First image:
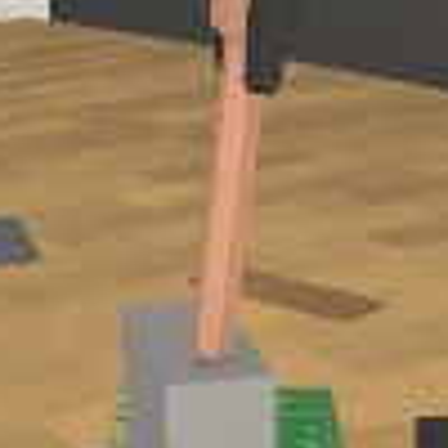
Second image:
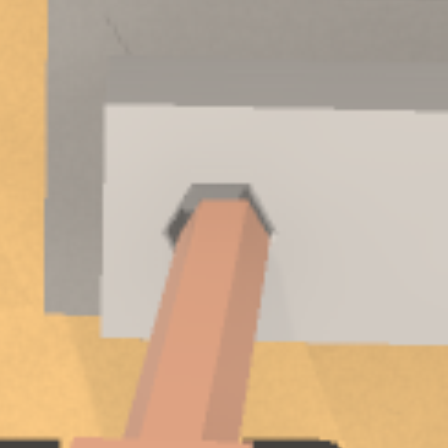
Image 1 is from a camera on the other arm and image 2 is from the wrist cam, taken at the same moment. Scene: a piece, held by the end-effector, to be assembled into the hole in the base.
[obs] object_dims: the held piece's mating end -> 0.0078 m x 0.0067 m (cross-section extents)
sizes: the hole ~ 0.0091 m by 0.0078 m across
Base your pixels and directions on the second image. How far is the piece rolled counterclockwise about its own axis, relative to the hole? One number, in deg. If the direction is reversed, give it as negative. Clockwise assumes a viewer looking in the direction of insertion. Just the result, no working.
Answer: 1.3
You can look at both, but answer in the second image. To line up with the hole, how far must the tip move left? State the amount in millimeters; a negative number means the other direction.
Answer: 0
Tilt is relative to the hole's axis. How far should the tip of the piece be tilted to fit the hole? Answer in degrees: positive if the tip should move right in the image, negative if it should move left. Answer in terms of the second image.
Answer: -5.7°
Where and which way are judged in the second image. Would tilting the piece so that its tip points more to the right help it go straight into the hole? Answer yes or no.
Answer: no
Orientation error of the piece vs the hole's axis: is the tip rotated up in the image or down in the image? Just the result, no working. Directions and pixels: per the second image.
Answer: Up
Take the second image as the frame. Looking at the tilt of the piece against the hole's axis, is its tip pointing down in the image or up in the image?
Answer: Up
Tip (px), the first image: (211, 348)
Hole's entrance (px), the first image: (212, 360)
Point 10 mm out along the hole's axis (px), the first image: (211, 309)
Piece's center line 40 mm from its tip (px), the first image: (236, 138)
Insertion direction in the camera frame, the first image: [0.06, 0.92, 0.38]
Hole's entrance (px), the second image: (220, 233)
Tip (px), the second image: (224, 238)
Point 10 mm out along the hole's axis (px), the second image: (224, 256)
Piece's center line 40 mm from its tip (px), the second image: (187, 409)
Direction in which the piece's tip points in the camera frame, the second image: [0.10, -0.37, 0.92]
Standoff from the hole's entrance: 2 mm
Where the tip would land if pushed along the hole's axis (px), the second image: (223, 233)
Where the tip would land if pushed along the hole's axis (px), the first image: (211, 360)
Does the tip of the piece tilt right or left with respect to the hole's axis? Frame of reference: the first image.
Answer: Left
